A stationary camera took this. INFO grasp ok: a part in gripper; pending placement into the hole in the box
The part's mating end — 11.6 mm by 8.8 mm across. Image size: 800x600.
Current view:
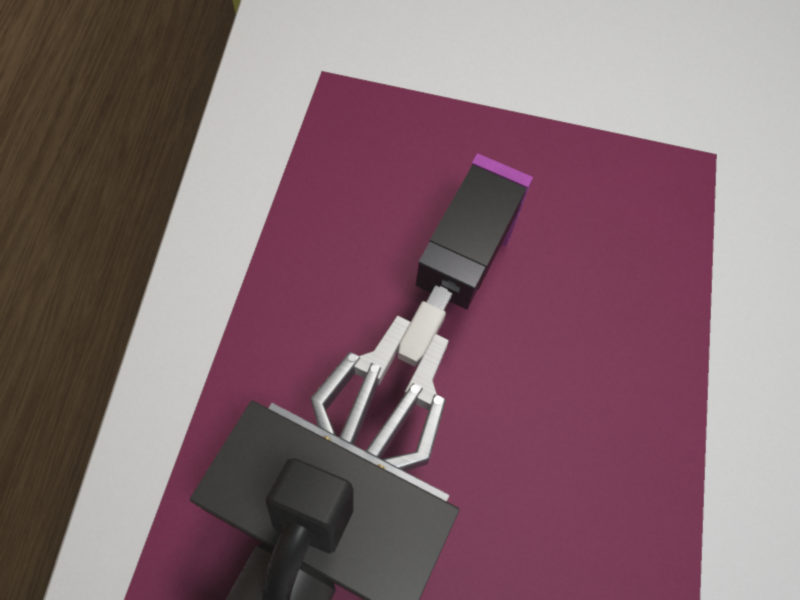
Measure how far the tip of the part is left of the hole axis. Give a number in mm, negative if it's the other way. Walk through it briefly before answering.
Tip at [443, 291], hole at [450, 286]
Gap along the axis ≈ 5.8 mm
Pushed straight in, it lands at [447, 284]
Its miss has a component of 4.1 px left
Scale that way ≈ 1.55 px/mm
Offset = 4.1 / 1.55 = 2.6 mm
So: 2.6
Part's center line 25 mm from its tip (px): [426, 323]
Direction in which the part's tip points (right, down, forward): [0.45, -0.80, 0.40]
